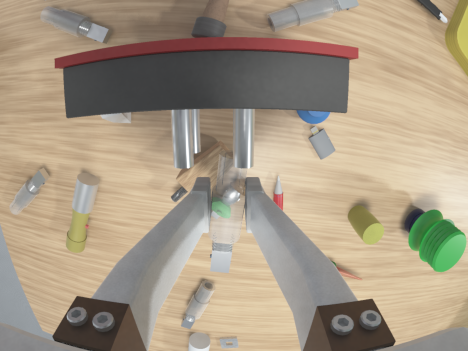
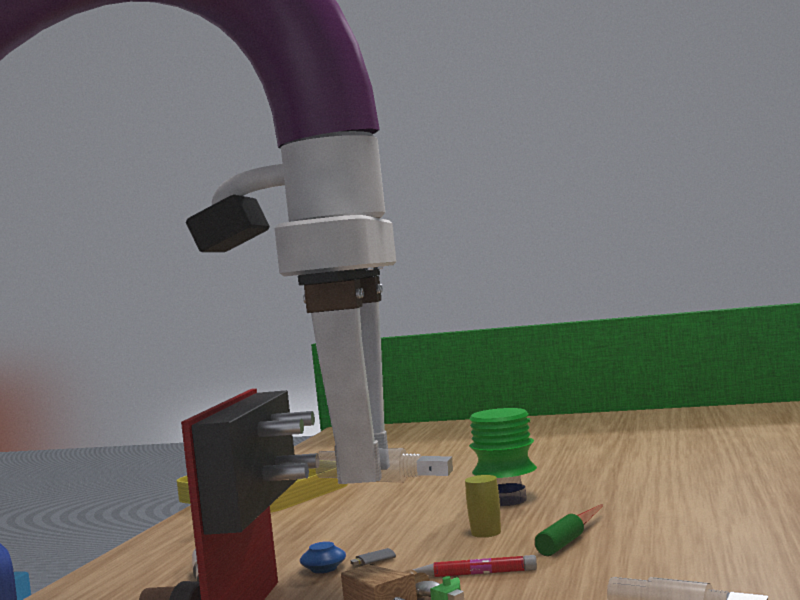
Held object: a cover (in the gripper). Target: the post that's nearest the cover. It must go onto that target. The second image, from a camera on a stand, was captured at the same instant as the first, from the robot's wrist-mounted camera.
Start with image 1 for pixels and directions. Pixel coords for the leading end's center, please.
(234, 154)

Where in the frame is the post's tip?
(241, 151)

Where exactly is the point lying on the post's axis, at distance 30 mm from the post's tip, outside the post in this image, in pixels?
(240, 199)

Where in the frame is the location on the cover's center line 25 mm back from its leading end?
(229, 193)

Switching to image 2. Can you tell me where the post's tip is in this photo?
(317, 460)

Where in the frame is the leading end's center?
(319, 464)

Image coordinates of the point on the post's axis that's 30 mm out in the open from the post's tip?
(362, 457)

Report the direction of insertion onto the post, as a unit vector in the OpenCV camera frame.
[-0.98, 0.10, 0.16]

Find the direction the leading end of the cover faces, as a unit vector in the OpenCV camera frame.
[-0.96, 0.04, 0.27]

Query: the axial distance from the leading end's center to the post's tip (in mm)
2.4

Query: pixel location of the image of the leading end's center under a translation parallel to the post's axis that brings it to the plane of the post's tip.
(316, 464)

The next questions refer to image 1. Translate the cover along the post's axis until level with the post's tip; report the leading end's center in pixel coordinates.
(234, 150)

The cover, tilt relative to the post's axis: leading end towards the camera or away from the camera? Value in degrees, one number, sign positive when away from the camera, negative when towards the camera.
-3

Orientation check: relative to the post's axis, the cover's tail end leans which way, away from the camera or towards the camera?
Away

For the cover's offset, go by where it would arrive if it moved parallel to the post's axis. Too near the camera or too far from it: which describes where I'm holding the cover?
Too far from it.

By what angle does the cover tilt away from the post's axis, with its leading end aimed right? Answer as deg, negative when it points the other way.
7
